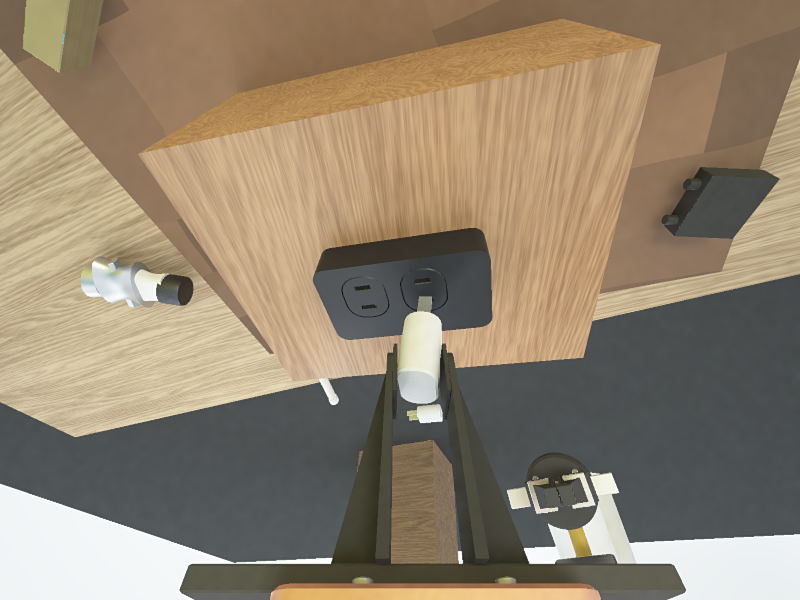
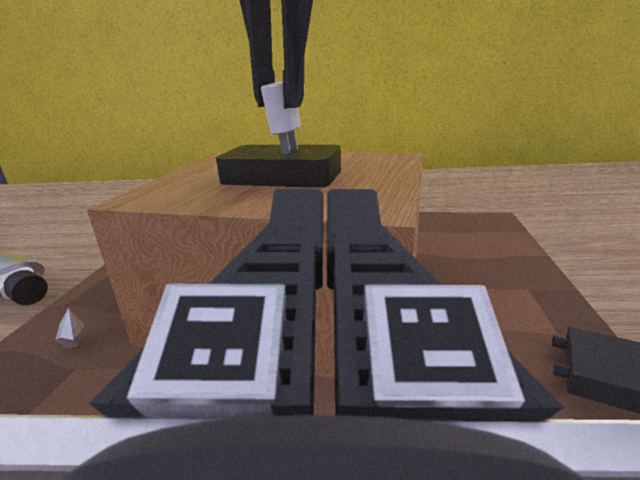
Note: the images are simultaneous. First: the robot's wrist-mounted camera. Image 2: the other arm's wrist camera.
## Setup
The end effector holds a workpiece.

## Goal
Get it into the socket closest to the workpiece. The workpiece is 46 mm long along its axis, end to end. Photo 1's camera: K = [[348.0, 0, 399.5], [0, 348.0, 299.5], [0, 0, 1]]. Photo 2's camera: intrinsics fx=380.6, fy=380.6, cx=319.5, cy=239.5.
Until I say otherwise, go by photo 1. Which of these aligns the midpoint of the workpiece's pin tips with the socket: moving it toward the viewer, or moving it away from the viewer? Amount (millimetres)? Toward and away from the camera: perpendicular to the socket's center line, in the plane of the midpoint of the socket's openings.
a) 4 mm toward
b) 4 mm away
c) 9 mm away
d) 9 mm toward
d
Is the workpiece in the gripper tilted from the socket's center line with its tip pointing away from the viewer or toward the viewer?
Toward
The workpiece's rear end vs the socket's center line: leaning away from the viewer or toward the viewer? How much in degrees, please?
Away, 3.3 deg
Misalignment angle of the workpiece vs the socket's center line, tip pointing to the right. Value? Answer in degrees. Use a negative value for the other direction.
5.4
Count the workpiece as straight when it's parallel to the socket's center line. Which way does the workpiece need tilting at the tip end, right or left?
Left
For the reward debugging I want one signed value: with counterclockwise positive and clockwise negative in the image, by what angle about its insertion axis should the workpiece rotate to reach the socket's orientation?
4.8°
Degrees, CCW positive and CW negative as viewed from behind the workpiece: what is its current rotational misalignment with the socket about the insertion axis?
-4.8°
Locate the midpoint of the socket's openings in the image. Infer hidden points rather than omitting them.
(424, 291)
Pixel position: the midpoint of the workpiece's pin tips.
(426, 305)
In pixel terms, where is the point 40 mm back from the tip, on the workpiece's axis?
(418, 375)
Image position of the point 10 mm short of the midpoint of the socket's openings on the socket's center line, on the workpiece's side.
(424, 305)
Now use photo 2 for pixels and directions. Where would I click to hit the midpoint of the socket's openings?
(294, 150)
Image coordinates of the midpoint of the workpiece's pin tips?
(290, 151)
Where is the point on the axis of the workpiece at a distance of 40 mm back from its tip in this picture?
(278, 92)
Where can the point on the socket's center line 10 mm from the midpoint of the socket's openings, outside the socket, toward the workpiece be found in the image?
(293, 136)
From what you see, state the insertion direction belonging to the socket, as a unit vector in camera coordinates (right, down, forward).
[0.05, 0.91, 0.42]
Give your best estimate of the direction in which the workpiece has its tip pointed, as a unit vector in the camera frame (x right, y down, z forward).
[0.16, 0.89, 0.43]
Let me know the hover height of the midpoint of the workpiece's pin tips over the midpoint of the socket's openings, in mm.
1 mm
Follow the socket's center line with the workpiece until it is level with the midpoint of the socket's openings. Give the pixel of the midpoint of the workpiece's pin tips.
(290, 152)
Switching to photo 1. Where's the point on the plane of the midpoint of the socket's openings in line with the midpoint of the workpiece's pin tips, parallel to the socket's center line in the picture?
(426, 304)
